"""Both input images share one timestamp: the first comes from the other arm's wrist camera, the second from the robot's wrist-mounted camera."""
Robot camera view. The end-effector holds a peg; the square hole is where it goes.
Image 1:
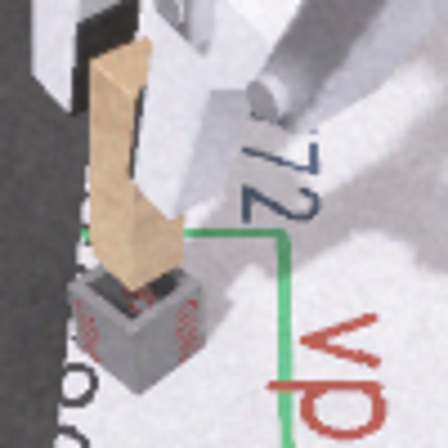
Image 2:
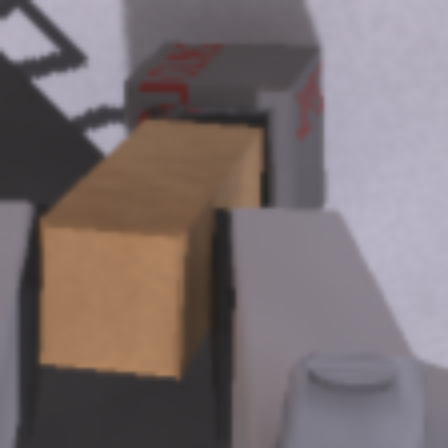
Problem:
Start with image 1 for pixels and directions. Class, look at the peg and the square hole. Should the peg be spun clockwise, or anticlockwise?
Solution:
anticlockwise
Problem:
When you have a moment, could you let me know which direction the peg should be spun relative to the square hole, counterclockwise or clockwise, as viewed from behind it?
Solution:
Counterclockwise
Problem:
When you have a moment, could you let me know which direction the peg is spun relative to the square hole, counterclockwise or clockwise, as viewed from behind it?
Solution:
Clockwise
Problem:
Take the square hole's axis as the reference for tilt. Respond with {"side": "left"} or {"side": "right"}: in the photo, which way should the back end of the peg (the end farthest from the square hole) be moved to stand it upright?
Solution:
{"side": "left"}
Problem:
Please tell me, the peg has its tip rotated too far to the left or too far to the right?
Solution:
Too far to the left.
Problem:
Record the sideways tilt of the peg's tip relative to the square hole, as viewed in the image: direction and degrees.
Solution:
Left, 5°
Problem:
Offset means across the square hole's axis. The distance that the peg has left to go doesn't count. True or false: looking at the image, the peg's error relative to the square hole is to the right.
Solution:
True
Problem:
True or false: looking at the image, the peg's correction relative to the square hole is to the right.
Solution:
False
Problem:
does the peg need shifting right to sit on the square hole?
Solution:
no
